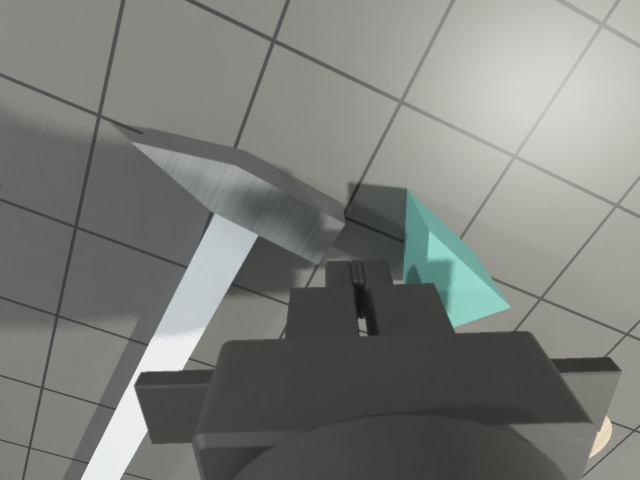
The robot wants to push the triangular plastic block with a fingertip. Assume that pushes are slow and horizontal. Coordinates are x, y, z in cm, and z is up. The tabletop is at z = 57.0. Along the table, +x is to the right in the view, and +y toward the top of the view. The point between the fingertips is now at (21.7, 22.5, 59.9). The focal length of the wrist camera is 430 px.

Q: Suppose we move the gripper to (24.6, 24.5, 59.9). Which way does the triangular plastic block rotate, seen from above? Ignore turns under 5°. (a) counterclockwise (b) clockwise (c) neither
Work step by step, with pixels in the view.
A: The push goes from (356, 278) to (435, 231).
In the view, it goes mostly right.
The center of mass is at (440, 265). Projected to the push's height, it's at (445, 276).
The push's line passes above the center of mass.
Pushing right, above the center of mass, turns it clockwise.
Answer: b

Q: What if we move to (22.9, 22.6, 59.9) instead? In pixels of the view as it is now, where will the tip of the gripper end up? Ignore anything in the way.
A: (386, 276)

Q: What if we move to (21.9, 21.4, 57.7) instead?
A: (354, 272)

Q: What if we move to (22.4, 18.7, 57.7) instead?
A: (362, 321)
